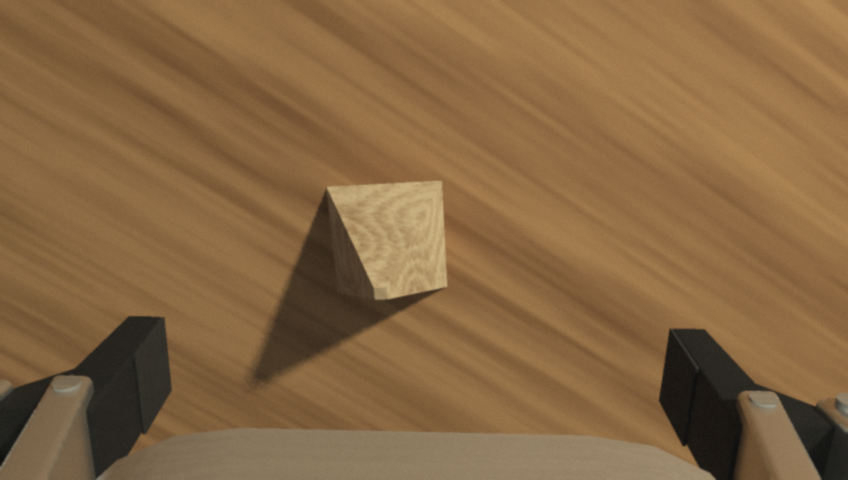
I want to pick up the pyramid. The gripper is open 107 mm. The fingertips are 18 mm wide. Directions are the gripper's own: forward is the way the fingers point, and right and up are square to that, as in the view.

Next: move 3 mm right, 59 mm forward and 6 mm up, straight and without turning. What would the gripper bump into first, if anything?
The table

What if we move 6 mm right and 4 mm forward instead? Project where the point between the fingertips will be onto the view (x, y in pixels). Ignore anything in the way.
(442, 350)

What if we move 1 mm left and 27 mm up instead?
(413, 243)
